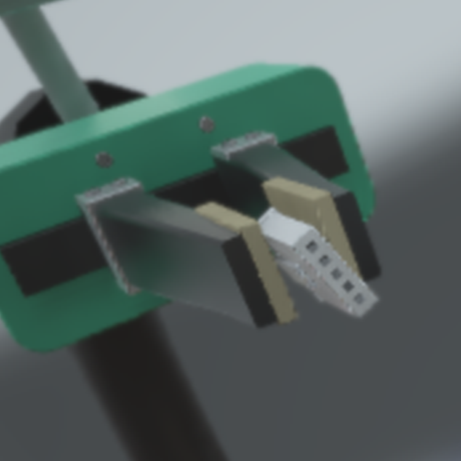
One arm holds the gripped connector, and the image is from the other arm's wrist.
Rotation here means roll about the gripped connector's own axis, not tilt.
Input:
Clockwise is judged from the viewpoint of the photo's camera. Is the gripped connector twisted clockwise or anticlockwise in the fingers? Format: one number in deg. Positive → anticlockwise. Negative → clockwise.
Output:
21.7
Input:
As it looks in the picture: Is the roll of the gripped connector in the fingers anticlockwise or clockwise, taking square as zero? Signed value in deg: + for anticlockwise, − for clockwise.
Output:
21.7
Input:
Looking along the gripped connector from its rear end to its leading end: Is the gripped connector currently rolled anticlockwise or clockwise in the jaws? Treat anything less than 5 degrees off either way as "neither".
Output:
Clockwise
